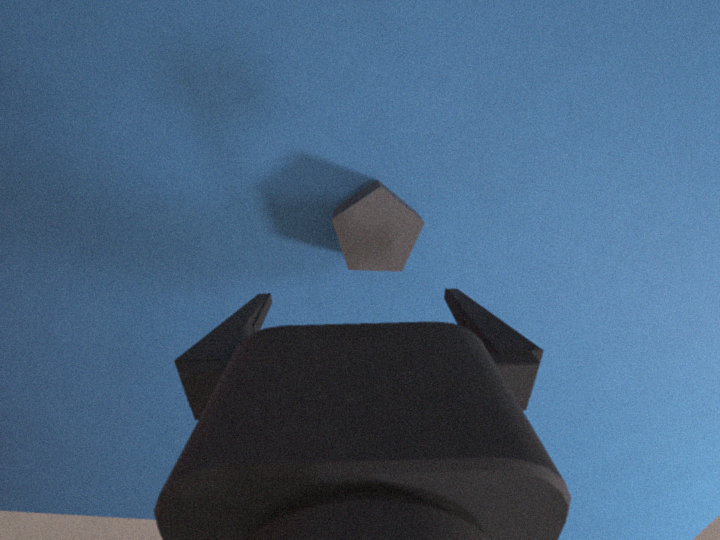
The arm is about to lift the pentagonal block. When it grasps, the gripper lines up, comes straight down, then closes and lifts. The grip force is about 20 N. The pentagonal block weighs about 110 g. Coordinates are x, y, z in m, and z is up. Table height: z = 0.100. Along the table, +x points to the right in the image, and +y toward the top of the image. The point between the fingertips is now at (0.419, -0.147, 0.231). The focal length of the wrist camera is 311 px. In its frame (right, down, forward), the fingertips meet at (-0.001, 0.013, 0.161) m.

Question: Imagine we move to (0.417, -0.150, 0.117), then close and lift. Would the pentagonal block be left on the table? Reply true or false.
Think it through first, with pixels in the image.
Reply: Open fingertips: (301, 233) and (406, 231)
Their height above the table: 0.017 m
Way in: a finger hits the pentagonal block at (409, 240).
Answer: true
